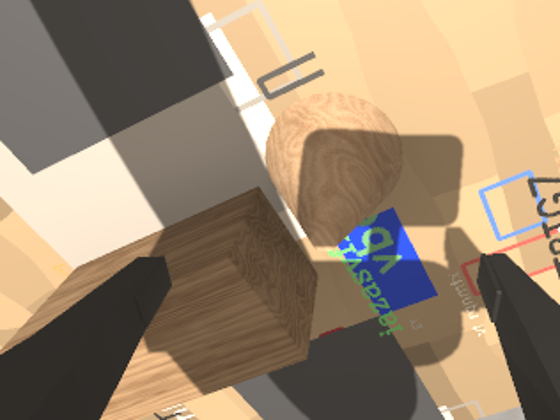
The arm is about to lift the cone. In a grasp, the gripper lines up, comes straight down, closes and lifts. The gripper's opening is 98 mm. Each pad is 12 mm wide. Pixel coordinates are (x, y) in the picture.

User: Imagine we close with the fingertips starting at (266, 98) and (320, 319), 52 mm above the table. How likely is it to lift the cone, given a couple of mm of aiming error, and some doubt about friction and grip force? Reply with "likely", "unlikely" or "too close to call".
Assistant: too close to call
